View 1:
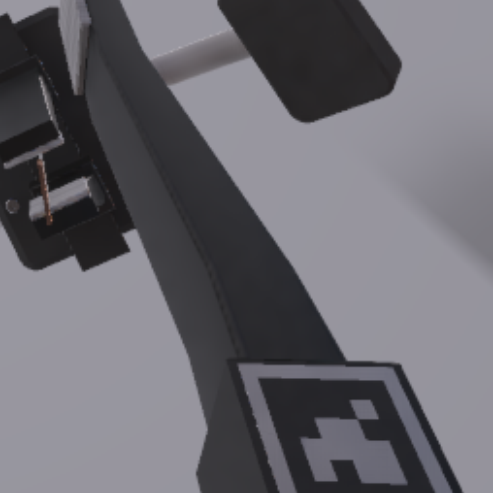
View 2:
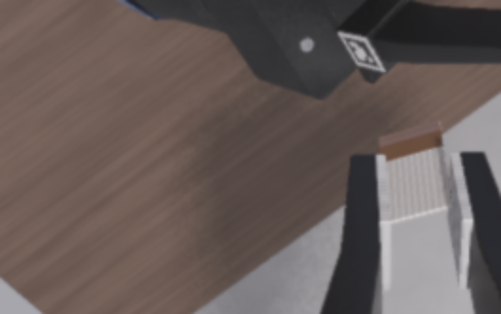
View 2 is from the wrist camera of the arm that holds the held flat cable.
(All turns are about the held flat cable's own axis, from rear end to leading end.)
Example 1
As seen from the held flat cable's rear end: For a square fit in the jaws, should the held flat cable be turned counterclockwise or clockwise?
Clockwise
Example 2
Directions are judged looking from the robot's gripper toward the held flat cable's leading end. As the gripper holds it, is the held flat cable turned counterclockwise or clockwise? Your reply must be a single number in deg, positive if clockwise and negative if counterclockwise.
-18
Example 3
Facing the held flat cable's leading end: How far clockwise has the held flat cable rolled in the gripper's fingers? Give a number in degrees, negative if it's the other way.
18
